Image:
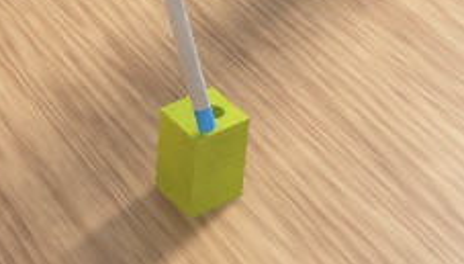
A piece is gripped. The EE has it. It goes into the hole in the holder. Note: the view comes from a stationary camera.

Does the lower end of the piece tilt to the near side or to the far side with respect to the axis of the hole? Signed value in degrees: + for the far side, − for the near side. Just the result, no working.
-6

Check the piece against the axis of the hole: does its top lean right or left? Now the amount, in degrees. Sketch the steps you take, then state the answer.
Lower end at (207, 129)
50 mm back along its center line: (182, 33)
If it were straight, that would be at (214, 39)
The difference has a component of 33.3 px left
At about 2.31 px/mm, that's 33.3 / 2.31 = 14.4 mm
Its top leans asin(14.4 / 50) = 17° that way, so its lower end points right
Final answer: 17° left

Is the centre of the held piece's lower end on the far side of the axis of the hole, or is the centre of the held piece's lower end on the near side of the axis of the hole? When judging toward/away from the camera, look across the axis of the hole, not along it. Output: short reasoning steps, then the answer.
Lower end at (207, 129), hole at (213, 111)
Gap along the axis ≈ 2.6 mm
Pushed straight in, it lands at (207, 133)
Its miss has a component of 22.7 px to the near side
Scale that way ≈ 1.38 px/mm
Offset = 22.7 / 1.38 = 16.4 mm
Final answer: near side
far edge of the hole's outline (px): (214, 104)
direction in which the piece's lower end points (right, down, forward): [0.27, 0.90, 0.34]
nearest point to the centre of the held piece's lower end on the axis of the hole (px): (213, 107)
